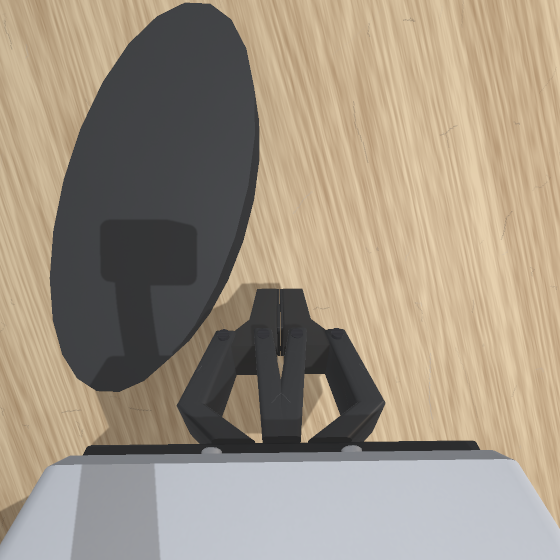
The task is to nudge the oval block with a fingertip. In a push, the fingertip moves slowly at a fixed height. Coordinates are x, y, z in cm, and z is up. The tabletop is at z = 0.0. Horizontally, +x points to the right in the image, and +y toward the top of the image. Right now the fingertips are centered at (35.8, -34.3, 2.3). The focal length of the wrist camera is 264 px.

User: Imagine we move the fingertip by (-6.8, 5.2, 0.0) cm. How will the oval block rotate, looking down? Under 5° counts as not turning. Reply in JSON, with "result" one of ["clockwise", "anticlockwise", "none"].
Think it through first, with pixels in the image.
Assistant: The push goes from (279, 303) to (137, 195).
In the image, it goes mostly left.
The center of mass is at (163, 213). Projected to the push's height, it's at (155, 210).
The push's line passes through the center of mass.
Pushing left, through the center of mass, slides it with almost no turn.
Answer: {"result": "none"}

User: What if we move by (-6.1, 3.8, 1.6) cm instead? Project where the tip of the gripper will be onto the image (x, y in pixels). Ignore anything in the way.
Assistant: (136, 219)

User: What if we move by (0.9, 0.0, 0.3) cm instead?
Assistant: (299, 304)

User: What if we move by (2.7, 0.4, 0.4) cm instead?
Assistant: (337, 295)

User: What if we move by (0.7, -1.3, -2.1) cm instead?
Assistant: (291, 320)

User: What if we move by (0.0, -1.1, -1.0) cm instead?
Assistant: (279, 321)

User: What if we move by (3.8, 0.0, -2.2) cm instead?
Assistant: (345, 296)
